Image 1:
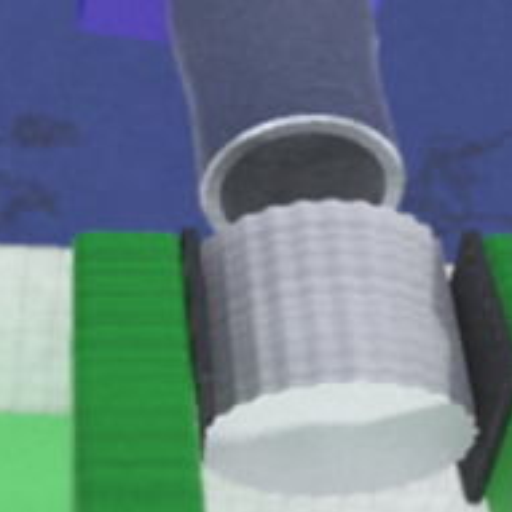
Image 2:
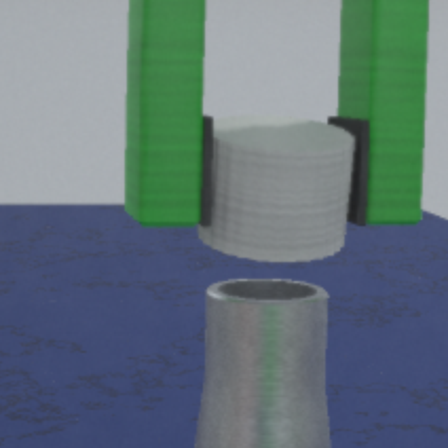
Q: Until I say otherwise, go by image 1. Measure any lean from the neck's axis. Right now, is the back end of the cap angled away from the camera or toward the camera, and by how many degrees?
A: Away from the camera, 10 degrees
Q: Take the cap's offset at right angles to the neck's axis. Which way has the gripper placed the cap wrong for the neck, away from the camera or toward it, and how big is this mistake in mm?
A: Away from the camera, 1.5 mm.
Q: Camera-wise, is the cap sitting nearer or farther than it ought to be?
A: farther
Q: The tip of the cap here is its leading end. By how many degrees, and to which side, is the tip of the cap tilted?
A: 3° to the right
